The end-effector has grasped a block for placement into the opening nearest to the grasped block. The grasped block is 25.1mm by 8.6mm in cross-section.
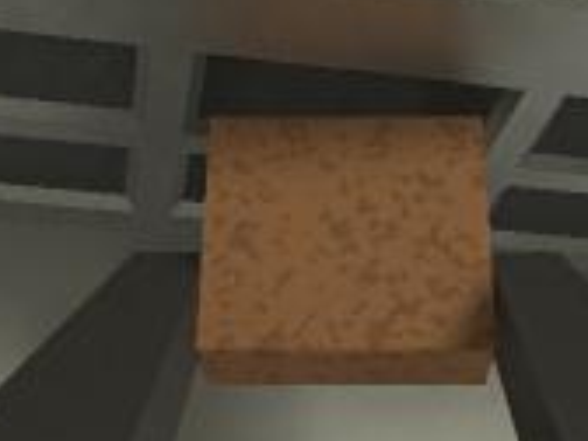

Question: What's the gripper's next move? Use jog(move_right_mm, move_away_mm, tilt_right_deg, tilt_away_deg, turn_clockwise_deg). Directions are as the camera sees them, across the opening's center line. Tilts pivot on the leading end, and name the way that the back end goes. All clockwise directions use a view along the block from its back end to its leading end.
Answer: jog(0.2, -0.9, 0, 0, 12)
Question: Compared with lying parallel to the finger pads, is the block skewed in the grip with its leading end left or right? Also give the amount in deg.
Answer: 0°
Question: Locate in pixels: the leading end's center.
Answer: (346,138)
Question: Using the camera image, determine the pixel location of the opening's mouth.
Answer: (348,112)
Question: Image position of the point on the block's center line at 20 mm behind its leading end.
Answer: (346,334)
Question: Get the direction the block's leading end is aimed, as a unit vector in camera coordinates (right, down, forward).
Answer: [0.00, -0.89, 0.46]
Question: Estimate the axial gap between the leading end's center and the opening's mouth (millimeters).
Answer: 2.3 mm
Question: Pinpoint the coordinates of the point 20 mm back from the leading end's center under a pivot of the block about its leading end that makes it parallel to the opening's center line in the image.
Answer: (346,334)
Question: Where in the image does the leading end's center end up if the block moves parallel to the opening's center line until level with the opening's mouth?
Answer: (346,117)
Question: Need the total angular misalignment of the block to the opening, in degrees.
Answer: 0°
